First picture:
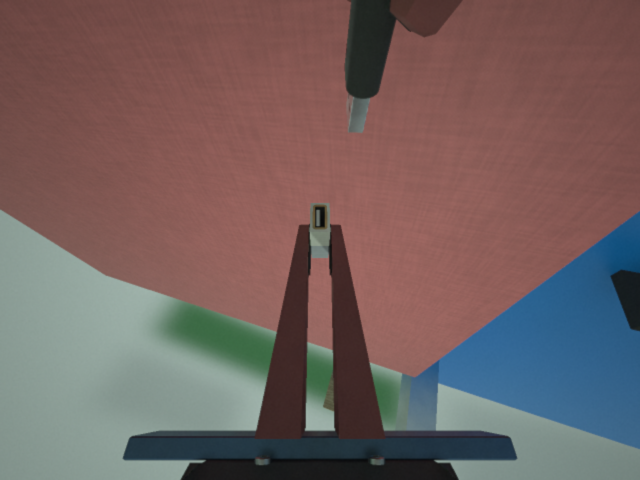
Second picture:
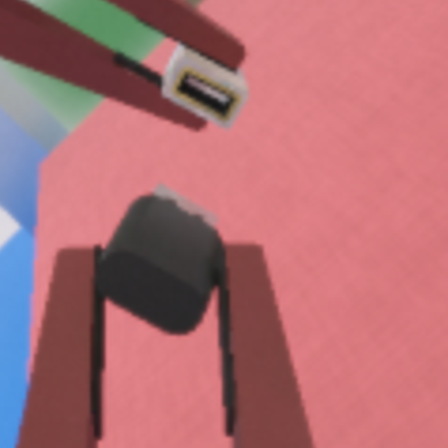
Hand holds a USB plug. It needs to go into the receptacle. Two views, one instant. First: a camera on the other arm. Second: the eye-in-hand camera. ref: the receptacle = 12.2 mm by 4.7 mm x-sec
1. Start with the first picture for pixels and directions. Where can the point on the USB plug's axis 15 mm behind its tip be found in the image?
(363, 66)
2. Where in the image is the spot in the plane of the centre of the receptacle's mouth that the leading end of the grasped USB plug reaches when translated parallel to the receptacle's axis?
(341, 216)
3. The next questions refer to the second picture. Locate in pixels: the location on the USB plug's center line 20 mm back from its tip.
(167, 248)
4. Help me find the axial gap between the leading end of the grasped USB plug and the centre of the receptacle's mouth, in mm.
49.2
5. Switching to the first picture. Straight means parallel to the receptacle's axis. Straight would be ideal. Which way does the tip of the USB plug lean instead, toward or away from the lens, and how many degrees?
Away from the lens, 6°
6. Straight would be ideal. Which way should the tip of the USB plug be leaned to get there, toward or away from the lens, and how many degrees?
Toward the lens, 6°
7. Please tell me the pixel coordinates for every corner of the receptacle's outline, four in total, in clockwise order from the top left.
(315, 206), (324, 206), (325, 227), (314, 227)
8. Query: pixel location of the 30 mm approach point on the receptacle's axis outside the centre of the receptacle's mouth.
(319, 168)
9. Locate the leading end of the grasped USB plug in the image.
(354, 118)
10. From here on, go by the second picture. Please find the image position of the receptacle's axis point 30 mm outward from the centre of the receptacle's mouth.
(208, 128)
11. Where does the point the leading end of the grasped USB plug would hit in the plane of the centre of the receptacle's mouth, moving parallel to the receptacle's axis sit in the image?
(184, 136)
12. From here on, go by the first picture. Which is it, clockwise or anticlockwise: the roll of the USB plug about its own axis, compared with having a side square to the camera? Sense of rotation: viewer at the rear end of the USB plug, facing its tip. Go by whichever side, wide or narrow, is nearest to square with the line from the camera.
anticlockwise
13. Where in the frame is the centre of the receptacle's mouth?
(319, 216)
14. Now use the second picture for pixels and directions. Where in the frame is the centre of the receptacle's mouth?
(205, 94)
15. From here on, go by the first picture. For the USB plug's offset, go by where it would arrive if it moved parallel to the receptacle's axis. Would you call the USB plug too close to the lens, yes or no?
No
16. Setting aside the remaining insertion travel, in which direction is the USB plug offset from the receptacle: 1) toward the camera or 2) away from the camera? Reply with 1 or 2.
2
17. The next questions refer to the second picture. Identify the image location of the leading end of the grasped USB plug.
(182, 209)
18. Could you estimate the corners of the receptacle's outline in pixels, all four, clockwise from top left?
(186, 70), (235, 98), (225, 117), (175, 90)
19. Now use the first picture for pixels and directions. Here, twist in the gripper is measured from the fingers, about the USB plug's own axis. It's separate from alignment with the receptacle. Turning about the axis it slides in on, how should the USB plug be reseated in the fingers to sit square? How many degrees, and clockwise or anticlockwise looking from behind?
30 degrees anticlockwise
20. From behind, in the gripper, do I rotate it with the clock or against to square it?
against
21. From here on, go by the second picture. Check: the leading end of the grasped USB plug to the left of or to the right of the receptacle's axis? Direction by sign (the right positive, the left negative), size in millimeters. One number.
-4.6
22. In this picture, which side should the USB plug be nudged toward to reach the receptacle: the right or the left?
It should be nudged toward the right.
